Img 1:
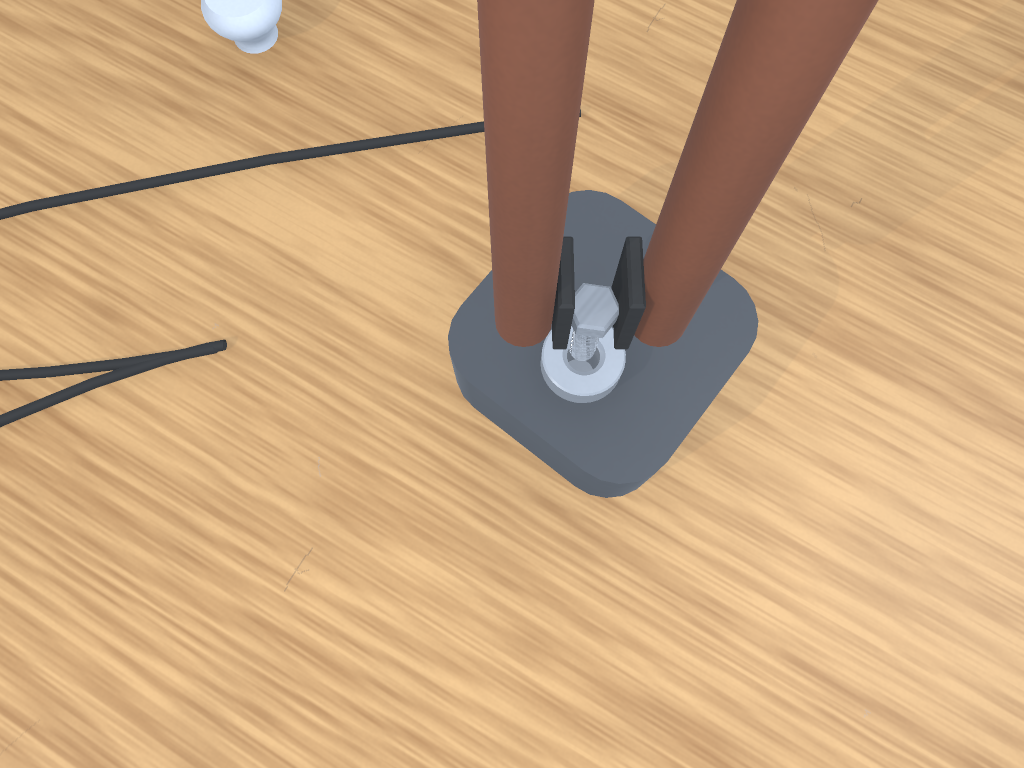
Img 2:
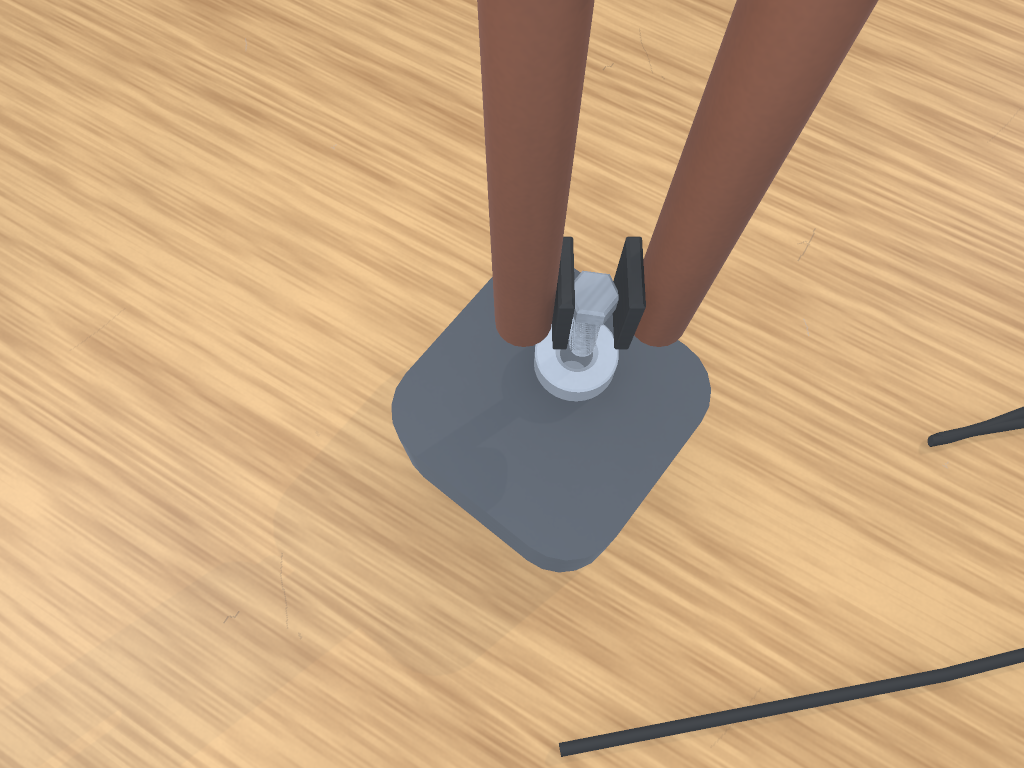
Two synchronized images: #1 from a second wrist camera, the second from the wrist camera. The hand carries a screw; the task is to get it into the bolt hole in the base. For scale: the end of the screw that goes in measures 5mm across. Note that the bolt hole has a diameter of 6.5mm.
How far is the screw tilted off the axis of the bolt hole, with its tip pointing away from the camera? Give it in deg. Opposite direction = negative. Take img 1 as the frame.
0
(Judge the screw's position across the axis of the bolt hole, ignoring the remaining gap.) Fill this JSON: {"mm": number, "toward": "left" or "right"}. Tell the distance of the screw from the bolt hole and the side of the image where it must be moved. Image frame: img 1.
{"mm": 1, "toward": "right"}
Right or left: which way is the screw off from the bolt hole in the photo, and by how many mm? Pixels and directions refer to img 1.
Left, 1 mm
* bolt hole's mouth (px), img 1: (583, 354)
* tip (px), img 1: (582, 349)
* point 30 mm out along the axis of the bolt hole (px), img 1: (601, 296)
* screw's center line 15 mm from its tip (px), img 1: (589, 322)
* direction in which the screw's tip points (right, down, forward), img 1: [0.00, 0.27, 0.96]
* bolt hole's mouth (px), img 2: (576, 351)
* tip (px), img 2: (581, 345)
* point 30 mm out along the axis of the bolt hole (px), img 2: (592, 280)
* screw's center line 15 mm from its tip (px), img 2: (589, 312)
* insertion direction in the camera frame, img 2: [0.00, 0.34, 0.94]
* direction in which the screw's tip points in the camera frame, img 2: [0.00, 0.34, 0.94]
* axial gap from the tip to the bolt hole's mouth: 3 mm
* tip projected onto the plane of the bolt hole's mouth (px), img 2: (580, 352)
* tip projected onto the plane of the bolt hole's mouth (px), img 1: (580, 354)
